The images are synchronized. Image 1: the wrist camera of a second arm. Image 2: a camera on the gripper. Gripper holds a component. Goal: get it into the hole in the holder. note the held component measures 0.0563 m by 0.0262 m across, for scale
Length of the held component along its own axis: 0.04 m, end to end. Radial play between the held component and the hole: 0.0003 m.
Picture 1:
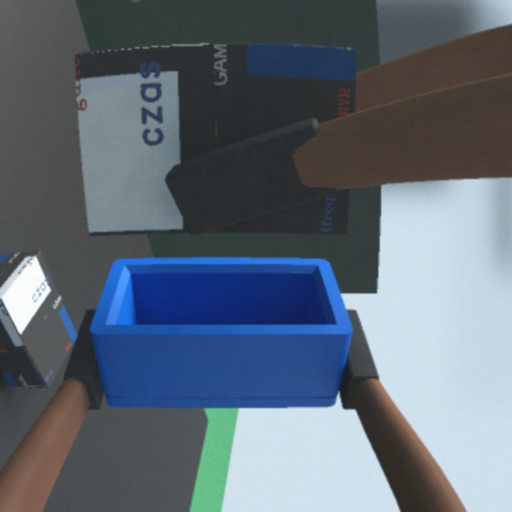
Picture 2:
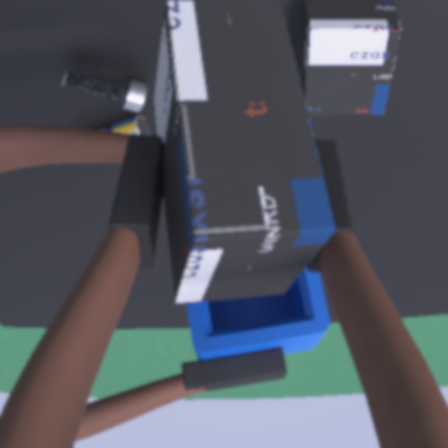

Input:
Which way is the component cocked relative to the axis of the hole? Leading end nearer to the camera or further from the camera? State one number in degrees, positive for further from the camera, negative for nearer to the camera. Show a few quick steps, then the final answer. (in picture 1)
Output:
If it were straight, the component would be seen about 65° from end-on
It's seen about 75° from end-on
Its rear end leans 75 - 65 = 10° further from the camera, so its leading end points nearer to the camera
So: -10
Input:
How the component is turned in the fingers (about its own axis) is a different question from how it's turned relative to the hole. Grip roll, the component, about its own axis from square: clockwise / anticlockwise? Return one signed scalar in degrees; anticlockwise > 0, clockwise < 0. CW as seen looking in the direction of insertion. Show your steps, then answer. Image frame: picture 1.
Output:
Across its leading end, its midline runs from [103, 220] to [334, 219]
Square in the fingers, that would run from [109, 216] to [336, 224]
So it's rolled about 9° anticlockwise
So: +9
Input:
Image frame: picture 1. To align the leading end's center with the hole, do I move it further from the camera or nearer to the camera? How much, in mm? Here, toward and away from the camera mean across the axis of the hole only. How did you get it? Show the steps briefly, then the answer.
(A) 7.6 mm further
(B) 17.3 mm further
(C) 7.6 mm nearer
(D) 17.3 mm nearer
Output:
Picture 1: leading end at [218, 217], hole at [221, 291]
Picture 2: leading end at [214, 192], hole at [242, 228]
Let g be the gap along the axis, d the offset away from picture 1's camera, and s the offset to the right in picture 1
s ≈ -0.7 mm
In picture 1 it looks 17.7 mm out along the axis: 0.83 g + 0.55 d = 17.7
In picture 2 it looks -7.6 mm across the axis (right is positive): 0.98 d + 0.22 s = -7.6
Solving: g = 26.4 mm, d = -7.6 mm
So: A
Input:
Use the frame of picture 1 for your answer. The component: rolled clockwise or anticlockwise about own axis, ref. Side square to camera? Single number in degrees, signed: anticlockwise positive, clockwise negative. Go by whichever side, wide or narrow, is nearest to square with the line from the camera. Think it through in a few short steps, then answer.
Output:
Across its leading end, its midline runs from [103, 220] to [334, 219]
Square to the camera, that would run from [103, 221] to [333, 218]
So it's rolled about 2° clockwise
So: -2
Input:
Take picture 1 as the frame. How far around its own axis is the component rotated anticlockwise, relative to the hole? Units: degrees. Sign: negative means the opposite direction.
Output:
-1
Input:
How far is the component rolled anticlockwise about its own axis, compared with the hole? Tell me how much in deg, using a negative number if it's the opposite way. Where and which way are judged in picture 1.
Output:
-1
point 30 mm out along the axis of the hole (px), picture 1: [221, 192]
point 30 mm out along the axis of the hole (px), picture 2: [244, 184]
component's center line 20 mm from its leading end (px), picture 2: [227, 153]
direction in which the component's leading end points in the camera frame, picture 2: [-0.18, 0.48, 0.86]
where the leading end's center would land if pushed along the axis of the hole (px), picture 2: [216, 229]
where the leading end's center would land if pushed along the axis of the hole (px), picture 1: [218, 306]
